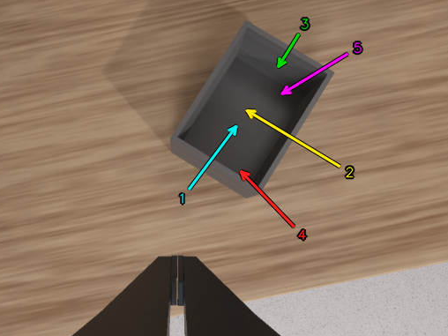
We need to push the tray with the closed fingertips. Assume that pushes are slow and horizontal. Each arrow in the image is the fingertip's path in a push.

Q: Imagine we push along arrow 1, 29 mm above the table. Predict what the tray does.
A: It slides along with almost no turn.

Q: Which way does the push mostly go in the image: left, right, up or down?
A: up

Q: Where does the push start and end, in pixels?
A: From (189, 188) to (235, 126)
